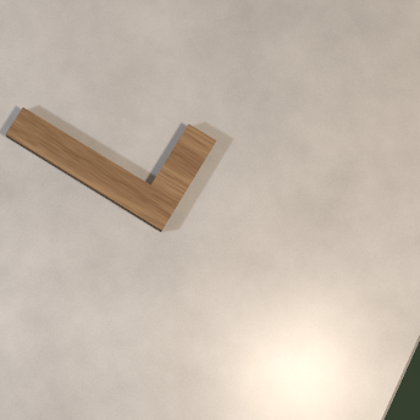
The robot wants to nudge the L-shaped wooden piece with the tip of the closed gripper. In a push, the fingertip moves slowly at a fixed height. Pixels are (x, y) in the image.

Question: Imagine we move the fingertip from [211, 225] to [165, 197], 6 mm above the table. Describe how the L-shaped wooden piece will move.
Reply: It slides along with almost no turn.
